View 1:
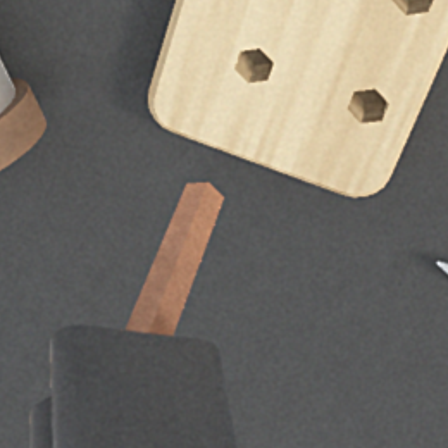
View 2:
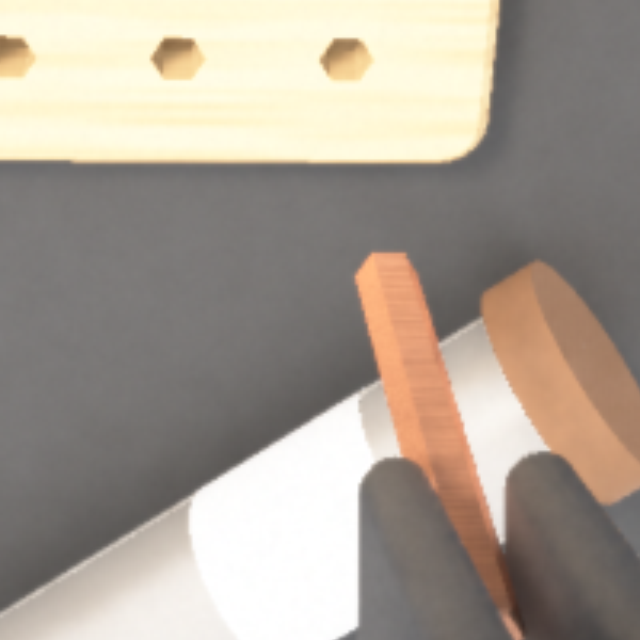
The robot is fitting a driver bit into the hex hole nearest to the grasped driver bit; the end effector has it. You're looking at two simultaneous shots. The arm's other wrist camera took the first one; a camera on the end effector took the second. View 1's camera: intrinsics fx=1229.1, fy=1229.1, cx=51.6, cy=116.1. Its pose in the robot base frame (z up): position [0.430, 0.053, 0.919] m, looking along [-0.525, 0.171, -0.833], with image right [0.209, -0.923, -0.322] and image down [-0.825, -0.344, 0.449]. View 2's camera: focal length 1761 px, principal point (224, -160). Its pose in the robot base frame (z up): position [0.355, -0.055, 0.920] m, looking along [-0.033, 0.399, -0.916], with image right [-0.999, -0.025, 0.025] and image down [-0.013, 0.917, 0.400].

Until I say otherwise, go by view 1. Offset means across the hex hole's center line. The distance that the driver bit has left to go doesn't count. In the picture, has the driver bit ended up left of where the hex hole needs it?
No

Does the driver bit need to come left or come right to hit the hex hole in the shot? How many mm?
Left, 1.0 mm

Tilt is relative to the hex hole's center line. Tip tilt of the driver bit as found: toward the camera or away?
As found, the tip is tilted 3.5° toward the camera.

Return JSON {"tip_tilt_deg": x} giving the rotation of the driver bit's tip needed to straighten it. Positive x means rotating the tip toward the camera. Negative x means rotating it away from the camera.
{"tip_tilt_deg": -3.5}
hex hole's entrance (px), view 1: (253, 65)
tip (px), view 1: (202, 197)
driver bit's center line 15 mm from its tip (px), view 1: (178, 260)
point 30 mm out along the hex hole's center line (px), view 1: (218, 146)
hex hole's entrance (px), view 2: (346, 60)
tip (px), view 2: (385, 272)
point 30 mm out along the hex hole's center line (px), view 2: (370, 196)
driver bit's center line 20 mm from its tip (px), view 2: (421, 402)
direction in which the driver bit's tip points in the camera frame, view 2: [-0.09, -0.38, 0.92]
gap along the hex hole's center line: 45.0 mm
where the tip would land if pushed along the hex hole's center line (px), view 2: (347, 53)
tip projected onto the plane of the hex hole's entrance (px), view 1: (259, 68)

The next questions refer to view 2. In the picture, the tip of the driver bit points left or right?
left
